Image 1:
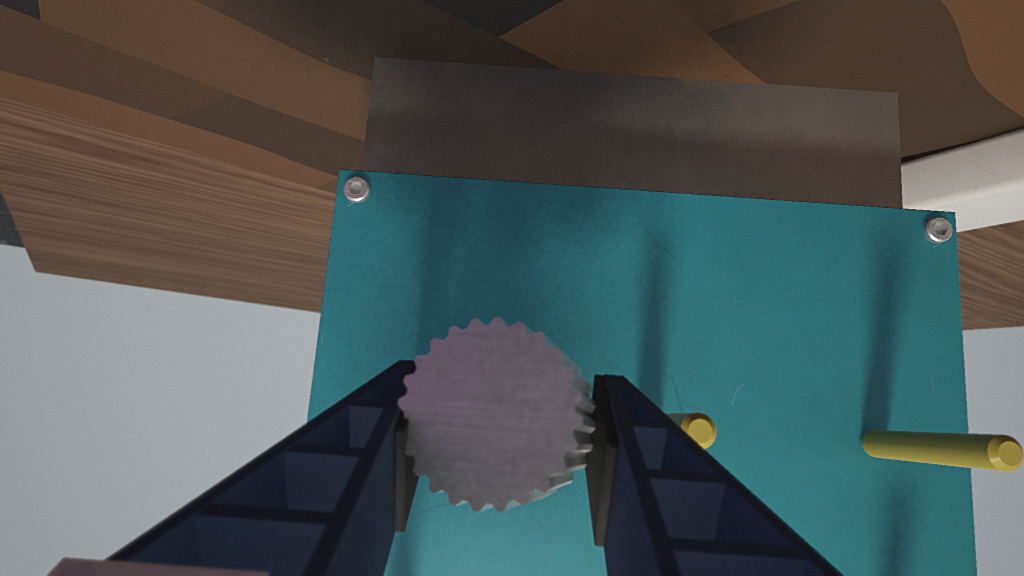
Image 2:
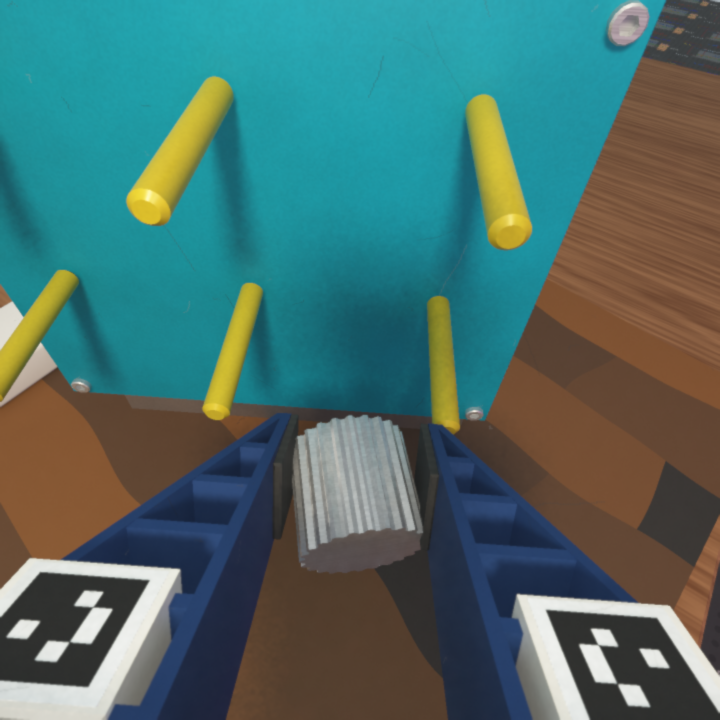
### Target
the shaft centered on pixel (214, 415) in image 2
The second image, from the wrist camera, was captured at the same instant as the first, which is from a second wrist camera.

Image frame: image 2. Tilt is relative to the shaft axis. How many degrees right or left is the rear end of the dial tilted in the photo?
13° right.
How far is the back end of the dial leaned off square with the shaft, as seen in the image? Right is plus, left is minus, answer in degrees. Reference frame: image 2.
13°
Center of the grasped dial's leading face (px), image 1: (522, 419)
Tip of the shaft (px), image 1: (700, 431)
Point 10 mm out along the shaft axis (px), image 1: (718, 432)
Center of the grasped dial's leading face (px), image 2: (346, 445)
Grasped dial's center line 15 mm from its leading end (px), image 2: (357, 510)
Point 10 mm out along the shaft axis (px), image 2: (203, 453)
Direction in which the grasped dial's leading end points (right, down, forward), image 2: [-0.17, -0.78, 0.61]
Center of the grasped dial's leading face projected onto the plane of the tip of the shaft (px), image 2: (348, 424)
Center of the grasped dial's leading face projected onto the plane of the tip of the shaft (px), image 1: (522, 418)
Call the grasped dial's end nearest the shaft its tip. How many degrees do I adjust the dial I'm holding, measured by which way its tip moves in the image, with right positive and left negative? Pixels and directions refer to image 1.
-13°
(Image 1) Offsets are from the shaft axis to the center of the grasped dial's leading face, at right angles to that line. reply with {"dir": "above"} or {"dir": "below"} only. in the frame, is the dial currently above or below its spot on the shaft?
{"dir": "above"}
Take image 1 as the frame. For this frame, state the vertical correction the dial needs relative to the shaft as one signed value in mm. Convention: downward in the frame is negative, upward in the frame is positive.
-2.1 mm
